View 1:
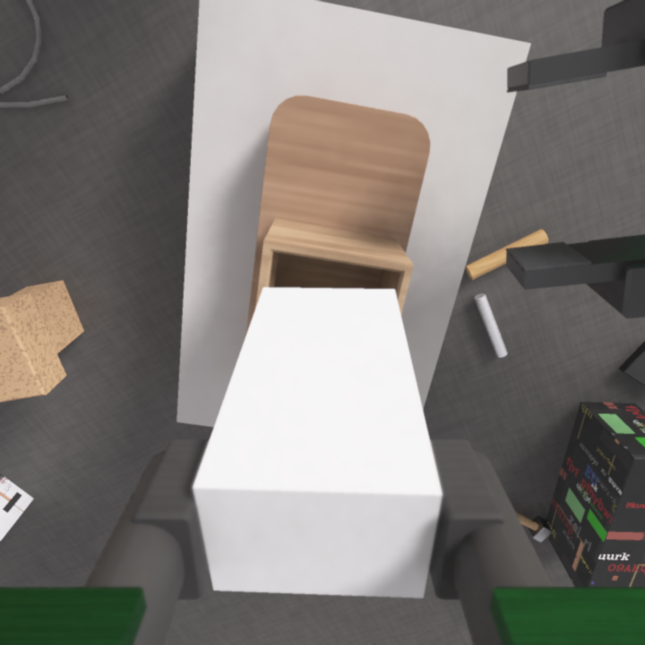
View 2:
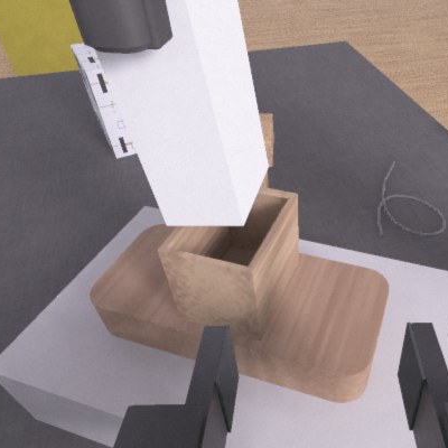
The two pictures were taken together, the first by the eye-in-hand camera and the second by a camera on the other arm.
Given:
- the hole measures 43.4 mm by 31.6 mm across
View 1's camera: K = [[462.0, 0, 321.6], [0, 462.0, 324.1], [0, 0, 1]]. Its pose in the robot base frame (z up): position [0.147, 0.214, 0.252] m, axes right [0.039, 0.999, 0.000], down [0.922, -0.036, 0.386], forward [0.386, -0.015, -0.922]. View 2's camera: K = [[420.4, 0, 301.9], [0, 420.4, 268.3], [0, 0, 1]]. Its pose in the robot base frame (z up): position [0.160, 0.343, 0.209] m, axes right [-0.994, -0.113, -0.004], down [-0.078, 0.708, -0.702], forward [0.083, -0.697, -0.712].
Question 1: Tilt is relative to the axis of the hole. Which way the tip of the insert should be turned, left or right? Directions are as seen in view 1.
It should be turned to the left.

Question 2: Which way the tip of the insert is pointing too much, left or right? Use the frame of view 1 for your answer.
It points too much to the right.

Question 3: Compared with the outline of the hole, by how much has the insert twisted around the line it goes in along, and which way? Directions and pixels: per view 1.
Anticlockwise, 9°.

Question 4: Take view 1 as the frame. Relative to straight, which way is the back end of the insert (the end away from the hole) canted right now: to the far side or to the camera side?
Far side

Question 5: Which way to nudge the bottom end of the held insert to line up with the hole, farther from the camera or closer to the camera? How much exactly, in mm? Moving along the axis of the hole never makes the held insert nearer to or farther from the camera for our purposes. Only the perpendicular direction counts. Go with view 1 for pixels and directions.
3 mm closer

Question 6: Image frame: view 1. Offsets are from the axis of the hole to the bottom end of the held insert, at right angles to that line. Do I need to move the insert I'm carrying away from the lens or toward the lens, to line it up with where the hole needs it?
I need to move it toward the lens.
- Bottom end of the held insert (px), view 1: (328, 328)
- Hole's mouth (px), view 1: (329, 306)
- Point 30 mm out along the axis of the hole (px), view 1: (331, 343)
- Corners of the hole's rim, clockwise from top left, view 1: (272, 252), (401, 273), (381, 356), (261, 338)
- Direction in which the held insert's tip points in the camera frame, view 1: [0.04, -0.49, 0.87]
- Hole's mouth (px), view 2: (232, 219)
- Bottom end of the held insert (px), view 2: (221, 194)
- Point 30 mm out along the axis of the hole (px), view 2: (222, 153)
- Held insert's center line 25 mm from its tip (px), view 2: (203, 132)
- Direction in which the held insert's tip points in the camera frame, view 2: [0.11, 0.74, 0.67]
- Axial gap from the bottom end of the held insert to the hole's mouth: 12 mm
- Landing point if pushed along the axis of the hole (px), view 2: (225, 218)
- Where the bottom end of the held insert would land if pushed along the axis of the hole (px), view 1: (328, 315)

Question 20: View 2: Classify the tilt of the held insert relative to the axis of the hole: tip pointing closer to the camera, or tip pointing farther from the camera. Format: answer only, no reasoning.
Closer

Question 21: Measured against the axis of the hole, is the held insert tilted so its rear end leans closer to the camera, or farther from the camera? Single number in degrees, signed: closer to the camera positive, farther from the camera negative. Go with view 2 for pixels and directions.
-5
